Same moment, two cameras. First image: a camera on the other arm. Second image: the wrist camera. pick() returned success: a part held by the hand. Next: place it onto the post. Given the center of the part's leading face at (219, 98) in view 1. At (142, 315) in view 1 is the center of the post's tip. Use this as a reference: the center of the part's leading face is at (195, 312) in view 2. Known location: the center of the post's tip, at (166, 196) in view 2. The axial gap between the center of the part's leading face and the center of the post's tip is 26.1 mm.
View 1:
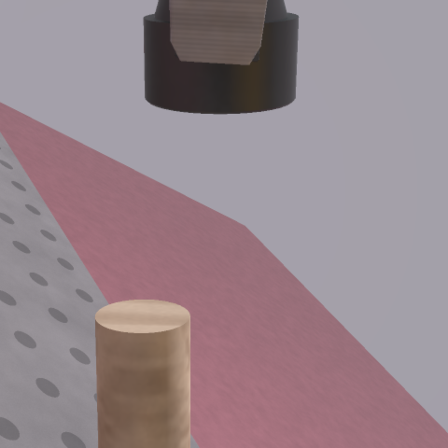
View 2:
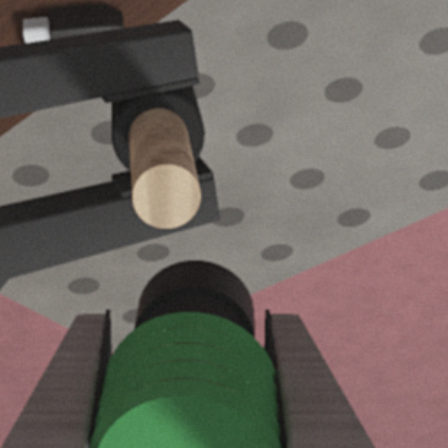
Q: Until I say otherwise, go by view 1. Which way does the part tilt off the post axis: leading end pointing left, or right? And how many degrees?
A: 0.1 degrees right

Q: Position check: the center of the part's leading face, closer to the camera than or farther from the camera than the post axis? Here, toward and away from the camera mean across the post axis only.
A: Farther

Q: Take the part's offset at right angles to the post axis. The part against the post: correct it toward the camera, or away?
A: toward the camera

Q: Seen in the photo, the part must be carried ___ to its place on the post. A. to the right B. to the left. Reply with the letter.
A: B

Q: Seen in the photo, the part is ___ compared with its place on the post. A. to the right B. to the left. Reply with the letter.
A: A

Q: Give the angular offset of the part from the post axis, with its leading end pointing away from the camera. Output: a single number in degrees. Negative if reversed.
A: 6.0

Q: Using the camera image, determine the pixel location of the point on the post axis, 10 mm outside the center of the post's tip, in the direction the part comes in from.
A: (141, 235)

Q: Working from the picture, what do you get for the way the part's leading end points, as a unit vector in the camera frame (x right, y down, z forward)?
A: [0.02, 0.95, 0.30]

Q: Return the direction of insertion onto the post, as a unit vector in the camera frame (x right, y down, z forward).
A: [0.01, 0.98, 0.20]

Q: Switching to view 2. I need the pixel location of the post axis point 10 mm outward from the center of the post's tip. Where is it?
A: (169, 218)

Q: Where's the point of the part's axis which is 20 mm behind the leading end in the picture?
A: (191, 380)

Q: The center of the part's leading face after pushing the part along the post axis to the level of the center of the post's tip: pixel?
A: (185, 245)

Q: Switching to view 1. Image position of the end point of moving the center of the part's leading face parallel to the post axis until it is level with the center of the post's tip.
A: (217, 309)

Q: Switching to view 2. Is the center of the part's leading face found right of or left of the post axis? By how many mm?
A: 1.9 mm right
